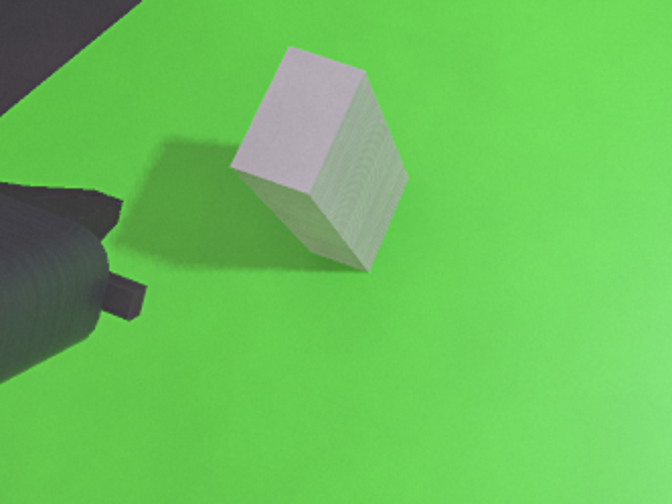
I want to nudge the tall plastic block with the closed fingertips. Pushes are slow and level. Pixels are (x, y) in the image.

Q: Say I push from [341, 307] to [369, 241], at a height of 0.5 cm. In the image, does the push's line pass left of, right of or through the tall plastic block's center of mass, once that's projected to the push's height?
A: Right of it

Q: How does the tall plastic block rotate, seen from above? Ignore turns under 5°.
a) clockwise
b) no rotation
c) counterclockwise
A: c
